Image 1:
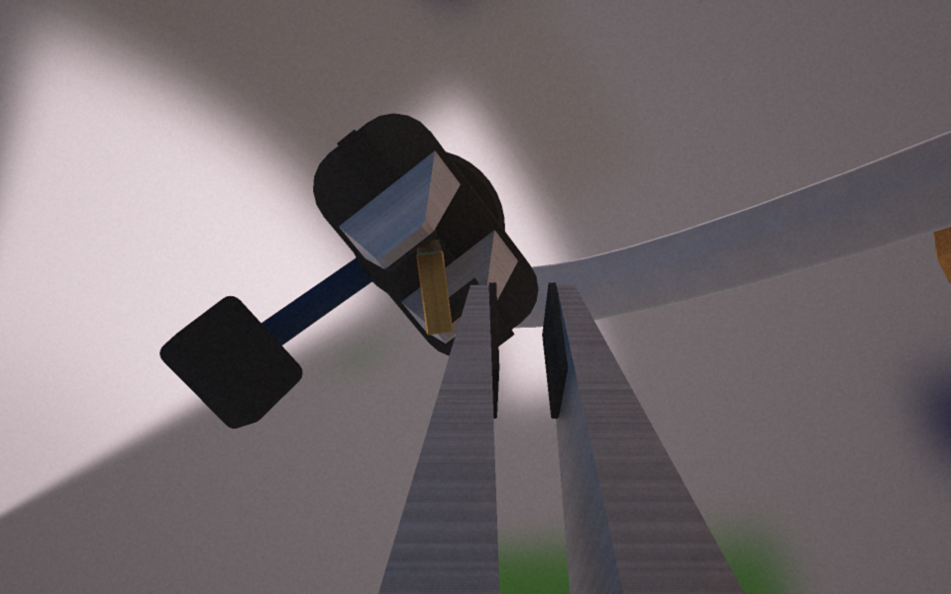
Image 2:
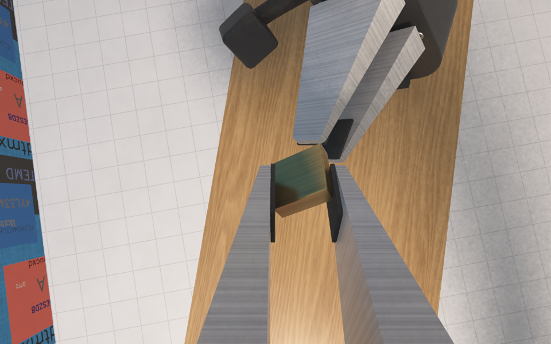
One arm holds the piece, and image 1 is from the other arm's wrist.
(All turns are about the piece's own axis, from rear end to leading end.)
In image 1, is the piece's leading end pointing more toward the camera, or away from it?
toward
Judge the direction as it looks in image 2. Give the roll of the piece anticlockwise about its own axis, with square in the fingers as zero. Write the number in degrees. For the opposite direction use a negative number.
31
